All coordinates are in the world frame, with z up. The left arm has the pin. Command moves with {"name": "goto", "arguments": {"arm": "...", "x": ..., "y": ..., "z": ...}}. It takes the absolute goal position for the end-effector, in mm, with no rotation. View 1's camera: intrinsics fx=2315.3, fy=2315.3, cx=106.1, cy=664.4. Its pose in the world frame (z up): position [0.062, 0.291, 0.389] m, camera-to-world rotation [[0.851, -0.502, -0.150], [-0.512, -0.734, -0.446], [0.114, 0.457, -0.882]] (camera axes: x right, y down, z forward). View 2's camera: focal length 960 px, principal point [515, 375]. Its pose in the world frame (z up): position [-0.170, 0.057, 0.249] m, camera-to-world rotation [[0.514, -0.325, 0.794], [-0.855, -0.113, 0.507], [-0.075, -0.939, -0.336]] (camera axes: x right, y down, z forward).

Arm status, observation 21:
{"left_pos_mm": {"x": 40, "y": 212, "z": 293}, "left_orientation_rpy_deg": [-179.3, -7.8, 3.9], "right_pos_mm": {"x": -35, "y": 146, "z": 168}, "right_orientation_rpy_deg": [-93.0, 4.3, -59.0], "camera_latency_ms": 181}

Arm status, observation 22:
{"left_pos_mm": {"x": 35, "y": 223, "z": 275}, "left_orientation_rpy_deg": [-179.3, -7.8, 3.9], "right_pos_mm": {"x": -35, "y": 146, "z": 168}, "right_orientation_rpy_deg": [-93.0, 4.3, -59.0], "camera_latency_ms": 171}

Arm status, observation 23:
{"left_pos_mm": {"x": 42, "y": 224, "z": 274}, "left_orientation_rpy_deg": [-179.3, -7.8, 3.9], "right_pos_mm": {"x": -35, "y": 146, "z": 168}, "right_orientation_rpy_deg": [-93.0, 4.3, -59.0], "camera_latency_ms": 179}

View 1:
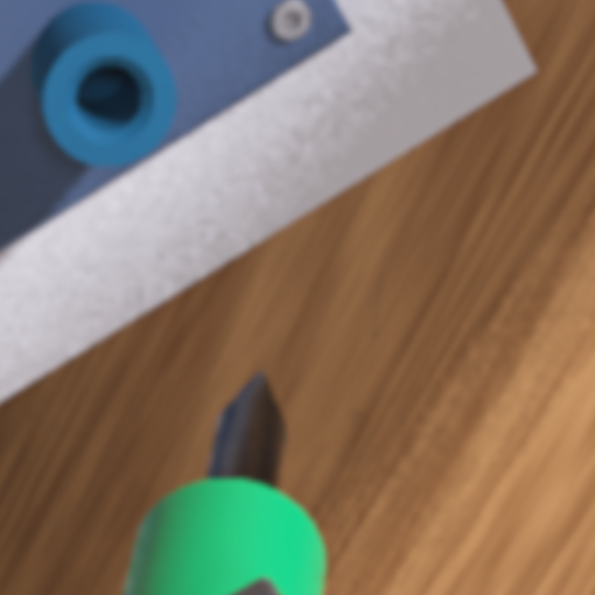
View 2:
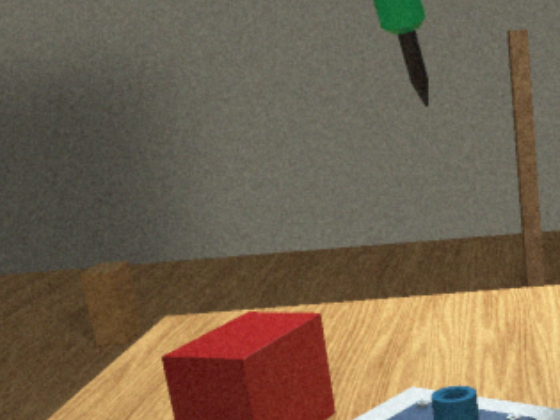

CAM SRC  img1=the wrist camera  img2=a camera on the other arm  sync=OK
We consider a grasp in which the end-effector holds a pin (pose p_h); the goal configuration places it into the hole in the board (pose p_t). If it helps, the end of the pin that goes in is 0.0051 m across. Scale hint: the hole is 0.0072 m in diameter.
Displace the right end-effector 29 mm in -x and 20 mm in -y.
{"name": "goto", "arguments": {"arm": "right", "x": -64, "y": 126, "z": 168}}
